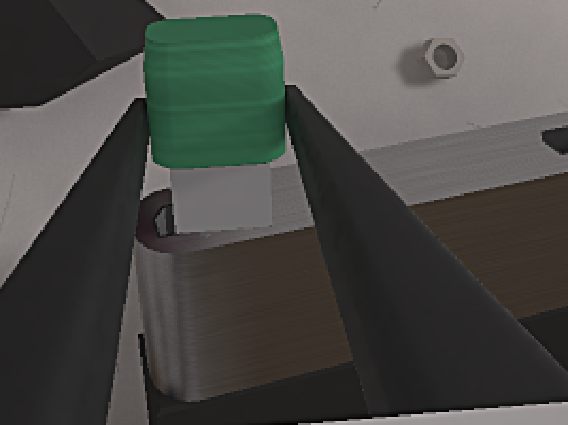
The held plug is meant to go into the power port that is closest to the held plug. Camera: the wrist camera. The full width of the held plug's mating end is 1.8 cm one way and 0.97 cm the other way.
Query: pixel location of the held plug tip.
(223, 215)
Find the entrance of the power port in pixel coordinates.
(196, 214)
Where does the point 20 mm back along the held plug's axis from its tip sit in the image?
(217, 122)
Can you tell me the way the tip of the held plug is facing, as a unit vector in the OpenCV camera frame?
[0.06, 0.94, 0.35]
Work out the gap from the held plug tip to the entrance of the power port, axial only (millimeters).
14.4
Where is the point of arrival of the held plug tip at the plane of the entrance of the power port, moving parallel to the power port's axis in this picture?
(227, 277)
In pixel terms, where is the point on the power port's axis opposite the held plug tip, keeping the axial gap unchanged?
(192, 158)
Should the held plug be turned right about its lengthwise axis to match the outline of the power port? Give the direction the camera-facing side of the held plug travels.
Yes
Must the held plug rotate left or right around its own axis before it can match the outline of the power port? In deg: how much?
13° right
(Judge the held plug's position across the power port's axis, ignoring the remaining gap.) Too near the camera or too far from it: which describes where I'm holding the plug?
Too near the camera.
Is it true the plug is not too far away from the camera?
Yes
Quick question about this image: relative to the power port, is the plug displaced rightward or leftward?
It's displaced rightward.
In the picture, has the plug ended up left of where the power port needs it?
No
